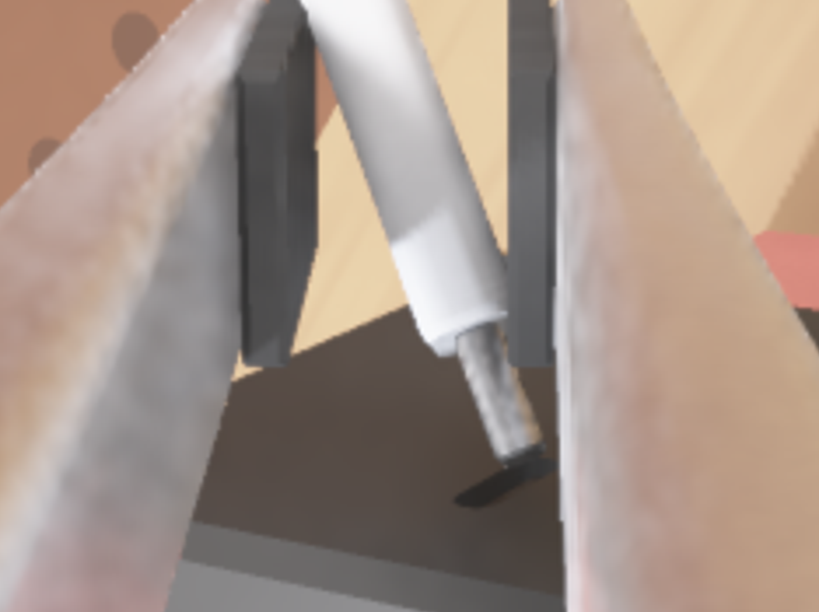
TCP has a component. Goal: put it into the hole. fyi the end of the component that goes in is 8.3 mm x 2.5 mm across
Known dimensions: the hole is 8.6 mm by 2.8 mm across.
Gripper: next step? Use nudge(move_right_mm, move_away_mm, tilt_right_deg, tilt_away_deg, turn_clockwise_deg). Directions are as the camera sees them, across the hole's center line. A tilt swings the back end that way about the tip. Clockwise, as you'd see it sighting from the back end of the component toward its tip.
nudge(-0.9, 4.0, 18, -23, 34)

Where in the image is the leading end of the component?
(523, 458)

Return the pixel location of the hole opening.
(507, 482)

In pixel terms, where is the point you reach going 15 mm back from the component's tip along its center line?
(427, 196)

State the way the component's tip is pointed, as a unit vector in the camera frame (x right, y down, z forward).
[0.35, 0.90, -0.26]

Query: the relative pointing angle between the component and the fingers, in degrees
116 degrees

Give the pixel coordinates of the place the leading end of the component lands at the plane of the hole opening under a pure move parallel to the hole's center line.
(525, 506)
